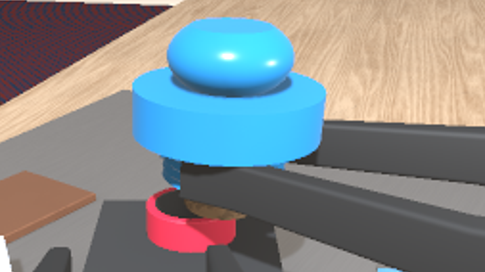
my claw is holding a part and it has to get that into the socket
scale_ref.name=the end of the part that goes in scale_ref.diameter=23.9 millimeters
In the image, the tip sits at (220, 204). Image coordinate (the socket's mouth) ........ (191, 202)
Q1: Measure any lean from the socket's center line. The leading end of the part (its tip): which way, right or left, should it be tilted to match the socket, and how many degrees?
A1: Right, 2.1°

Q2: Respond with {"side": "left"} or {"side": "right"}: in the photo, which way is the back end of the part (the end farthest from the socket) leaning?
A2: {"side": "right"}

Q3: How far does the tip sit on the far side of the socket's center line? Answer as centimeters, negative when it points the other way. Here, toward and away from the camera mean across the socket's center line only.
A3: -0.89

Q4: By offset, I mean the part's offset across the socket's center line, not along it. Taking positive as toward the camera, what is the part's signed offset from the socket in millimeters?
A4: +8.9 mm
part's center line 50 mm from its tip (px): (230, 50)
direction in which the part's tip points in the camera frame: [-0.01, 0.89, 0.45]
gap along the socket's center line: 0.34 cm
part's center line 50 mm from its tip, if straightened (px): (224, 51)
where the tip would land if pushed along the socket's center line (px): (220, 214)
